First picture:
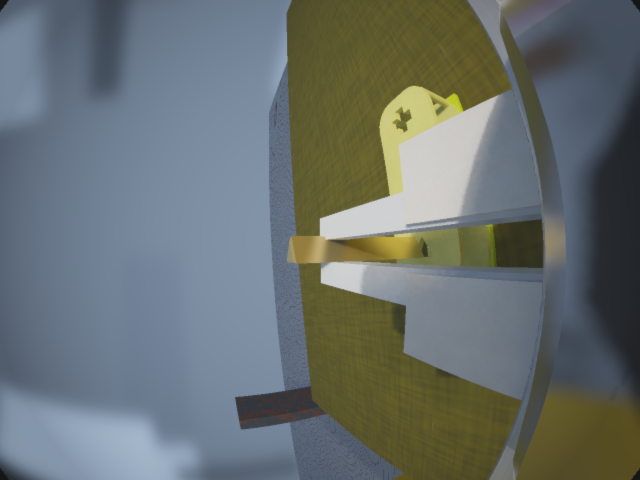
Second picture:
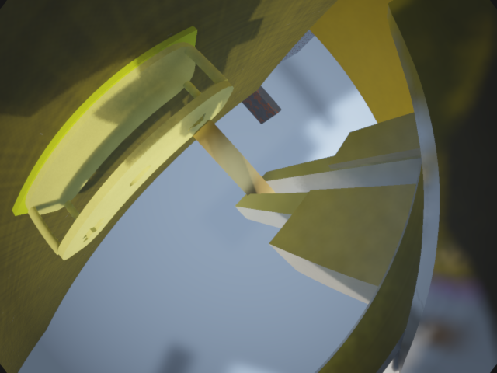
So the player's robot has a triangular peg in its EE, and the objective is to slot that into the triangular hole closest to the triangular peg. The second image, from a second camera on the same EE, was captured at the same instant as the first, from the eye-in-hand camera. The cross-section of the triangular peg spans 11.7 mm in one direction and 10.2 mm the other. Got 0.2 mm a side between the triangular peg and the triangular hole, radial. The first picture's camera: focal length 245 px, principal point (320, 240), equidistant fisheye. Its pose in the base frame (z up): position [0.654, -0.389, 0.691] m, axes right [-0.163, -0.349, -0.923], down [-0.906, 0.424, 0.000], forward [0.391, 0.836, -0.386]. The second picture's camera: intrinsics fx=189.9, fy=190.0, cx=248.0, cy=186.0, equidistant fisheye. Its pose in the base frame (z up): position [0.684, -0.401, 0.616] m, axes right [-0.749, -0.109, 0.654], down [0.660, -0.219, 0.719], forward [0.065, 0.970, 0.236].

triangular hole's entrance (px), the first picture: (422, 249)
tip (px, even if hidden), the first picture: (416, 250)
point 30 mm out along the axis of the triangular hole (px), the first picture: (375, 251)
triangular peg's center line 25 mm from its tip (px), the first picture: (377, 251)
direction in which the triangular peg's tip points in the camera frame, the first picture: [0.92, 0.00, 0.39]
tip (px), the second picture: (202, 126)
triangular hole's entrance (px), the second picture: (198, 121)
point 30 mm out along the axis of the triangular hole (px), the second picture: (239, 166)
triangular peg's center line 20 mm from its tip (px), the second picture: (228, 156)
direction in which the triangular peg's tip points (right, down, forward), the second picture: [-0.65, -0.72, -0.24]
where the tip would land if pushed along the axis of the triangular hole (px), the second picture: (198, 122)
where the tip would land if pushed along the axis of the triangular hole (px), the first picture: (420, 250)
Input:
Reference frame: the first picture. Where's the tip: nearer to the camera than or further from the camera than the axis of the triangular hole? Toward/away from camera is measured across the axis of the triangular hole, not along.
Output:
further
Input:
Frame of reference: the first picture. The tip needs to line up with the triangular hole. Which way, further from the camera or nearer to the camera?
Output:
nearer
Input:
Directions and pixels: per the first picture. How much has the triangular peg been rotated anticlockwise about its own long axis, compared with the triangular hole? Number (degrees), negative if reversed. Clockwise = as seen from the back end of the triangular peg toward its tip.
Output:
-6
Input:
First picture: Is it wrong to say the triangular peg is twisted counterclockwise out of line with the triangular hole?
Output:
Yes
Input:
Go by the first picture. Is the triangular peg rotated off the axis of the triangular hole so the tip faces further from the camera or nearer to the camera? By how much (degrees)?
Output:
0°
